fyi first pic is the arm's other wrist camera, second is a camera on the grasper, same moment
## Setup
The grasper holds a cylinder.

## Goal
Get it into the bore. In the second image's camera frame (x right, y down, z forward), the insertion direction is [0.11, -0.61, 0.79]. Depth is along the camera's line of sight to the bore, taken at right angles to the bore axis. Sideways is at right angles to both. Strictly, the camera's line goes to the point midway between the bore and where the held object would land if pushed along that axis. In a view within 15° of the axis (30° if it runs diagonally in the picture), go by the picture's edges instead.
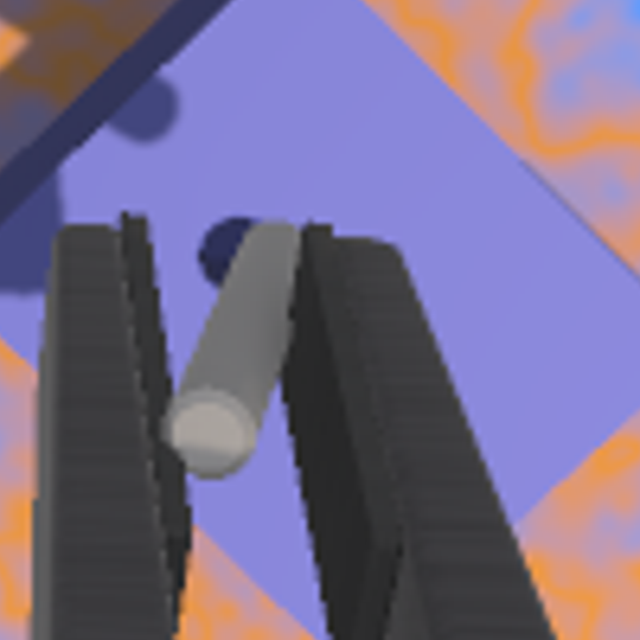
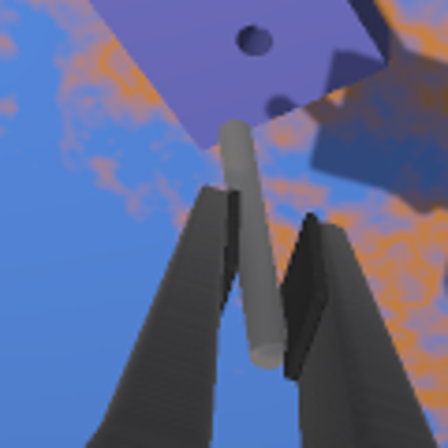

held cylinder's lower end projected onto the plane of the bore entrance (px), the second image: (247, 68)

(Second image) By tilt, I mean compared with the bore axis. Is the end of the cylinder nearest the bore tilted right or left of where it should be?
left

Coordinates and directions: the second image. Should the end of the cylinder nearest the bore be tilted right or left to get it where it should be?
right

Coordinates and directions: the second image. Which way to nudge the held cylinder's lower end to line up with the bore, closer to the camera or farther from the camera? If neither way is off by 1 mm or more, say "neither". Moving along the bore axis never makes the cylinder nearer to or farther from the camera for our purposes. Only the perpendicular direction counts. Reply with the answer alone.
closer
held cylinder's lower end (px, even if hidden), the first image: (277, 254)
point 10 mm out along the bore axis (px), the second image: (245, 84)
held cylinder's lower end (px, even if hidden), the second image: (234, 130)
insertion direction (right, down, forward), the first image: [0.01, -0.18, 0.98]

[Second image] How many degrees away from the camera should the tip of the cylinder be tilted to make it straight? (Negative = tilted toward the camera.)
3°

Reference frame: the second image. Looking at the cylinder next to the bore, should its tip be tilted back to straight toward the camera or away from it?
Its tip should be tilted back away from the camera.
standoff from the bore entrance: 14.0 mm
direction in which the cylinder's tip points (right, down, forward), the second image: [-0.12, -0.68, 0.72]
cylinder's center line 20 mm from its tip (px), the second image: (253, 250)
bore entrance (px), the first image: (238, 255)
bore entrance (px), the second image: (254, 41)
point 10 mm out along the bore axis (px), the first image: (265, 306)
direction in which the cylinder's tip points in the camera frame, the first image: [0.25, -0.13, 0.96]
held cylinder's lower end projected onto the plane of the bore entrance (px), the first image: (238, 188)

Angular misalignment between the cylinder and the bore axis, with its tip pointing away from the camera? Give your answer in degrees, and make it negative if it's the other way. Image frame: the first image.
9
